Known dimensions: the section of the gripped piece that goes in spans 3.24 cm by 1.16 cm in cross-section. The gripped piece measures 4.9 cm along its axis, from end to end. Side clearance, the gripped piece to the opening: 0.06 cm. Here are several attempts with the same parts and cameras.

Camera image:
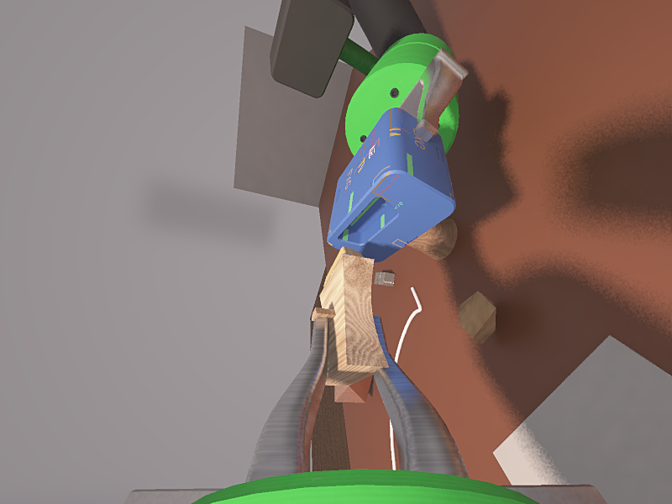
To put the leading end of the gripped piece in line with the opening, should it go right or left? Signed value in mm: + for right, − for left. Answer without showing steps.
9.4
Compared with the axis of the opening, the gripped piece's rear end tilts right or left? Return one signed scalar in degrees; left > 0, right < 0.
-8

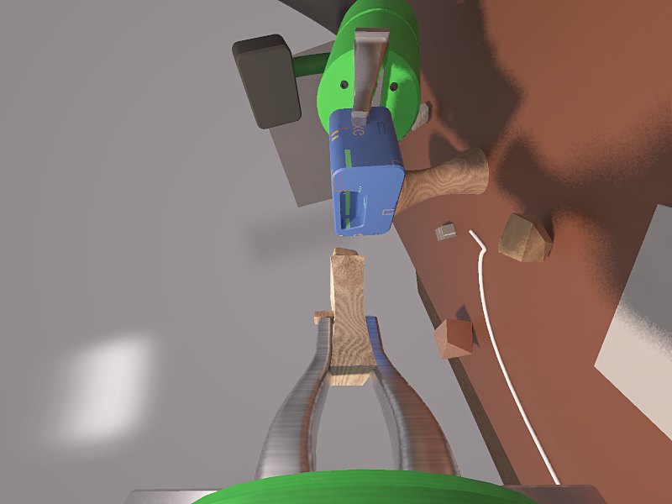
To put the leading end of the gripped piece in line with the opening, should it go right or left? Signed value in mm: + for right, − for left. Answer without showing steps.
6.6
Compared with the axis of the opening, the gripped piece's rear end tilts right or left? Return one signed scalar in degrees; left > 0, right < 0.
1

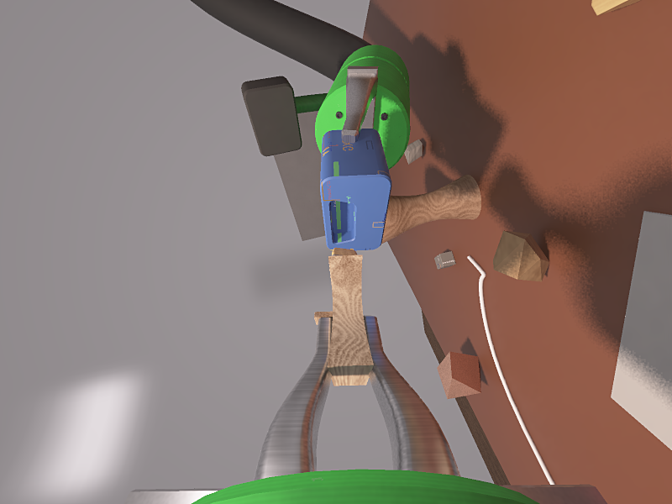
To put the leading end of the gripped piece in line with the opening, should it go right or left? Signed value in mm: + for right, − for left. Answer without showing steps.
0.0
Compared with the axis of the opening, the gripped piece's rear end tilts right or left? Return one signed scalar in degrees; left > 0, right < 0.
0

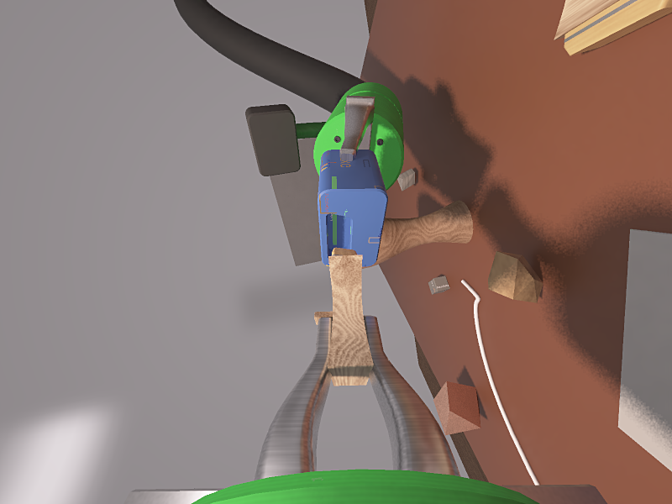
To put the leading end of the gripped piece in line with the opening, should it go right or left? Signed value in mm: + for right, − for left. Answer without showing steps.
-2.5

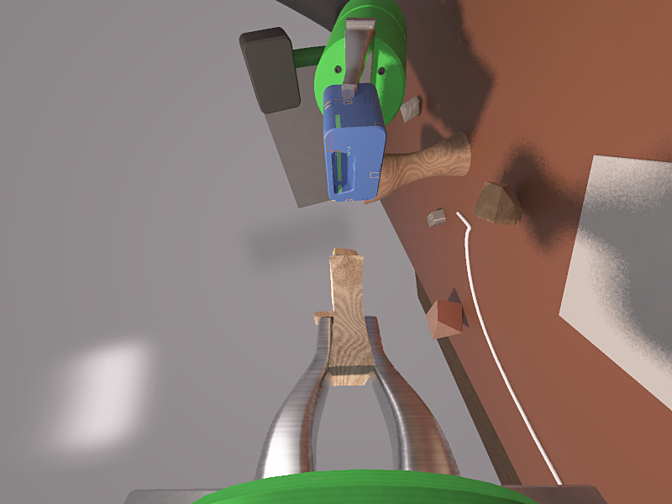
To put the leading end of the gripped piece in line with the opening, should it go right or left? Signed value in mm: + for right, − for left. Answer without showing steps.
2.7
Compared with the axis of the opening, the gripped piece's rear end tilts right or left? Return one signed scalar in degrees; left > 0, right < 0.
1

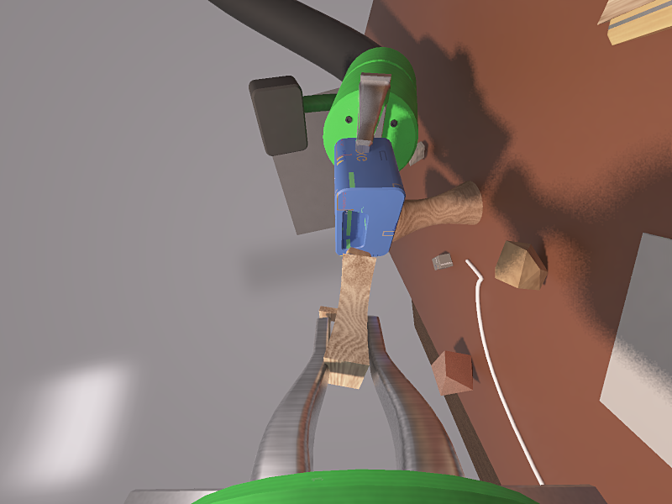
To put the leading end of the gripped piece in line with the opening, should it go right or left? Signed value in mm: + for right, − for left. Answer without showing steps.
-0.5
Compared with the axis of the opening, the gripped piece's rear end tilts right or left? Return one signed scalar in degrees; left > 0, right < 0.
10

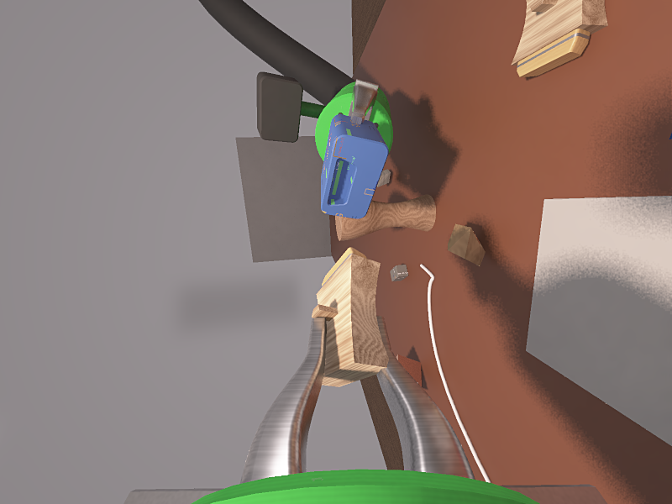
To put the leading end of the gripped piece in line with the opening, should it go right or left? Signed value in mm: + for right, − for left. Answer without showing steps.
3.6
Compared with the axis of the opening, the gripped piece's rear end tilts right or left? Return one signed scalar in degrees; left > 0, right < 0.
5
